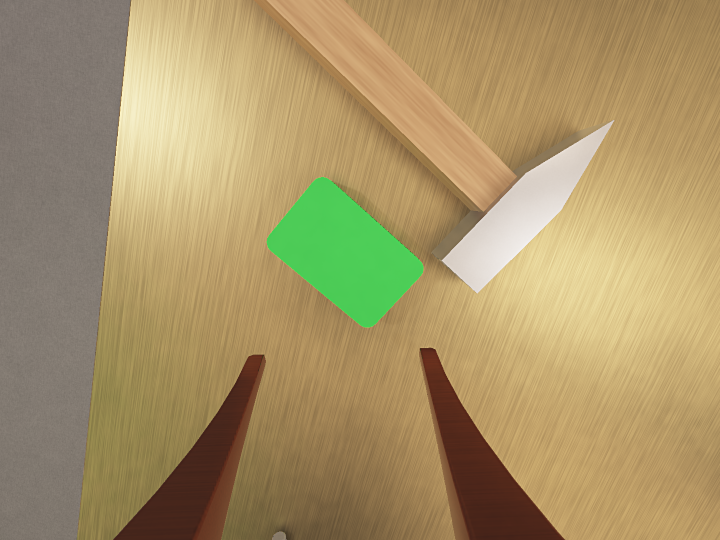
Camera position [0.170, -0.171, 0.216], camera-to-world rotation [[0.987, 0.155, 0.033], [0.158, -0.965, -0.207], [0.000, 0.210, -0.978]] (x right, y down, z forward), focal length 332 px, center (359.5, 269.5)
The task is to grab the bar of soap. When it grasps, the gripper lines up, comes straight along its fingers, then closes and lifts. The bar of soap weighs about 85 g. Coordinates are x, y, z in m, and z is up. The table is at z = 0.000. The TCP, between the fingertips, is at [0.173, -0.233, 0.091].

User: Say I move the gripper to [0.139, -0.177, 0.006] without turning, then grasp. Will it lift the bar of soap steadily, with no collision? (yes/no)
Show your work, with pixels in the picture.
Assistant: Open fingertips: [258, 202] and [360, 198]
Their height above the table: 0.006 m
Way in: a finger hits the bar of soap at [367, 213].
Answer: no

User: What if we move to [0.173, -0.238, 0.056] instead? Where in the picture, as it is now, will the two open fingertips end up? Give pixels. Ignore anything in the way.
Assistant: [283, 333] and [405, 328]

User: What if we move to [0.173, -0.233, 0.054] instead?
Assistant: [285, 324] and [406, 319]
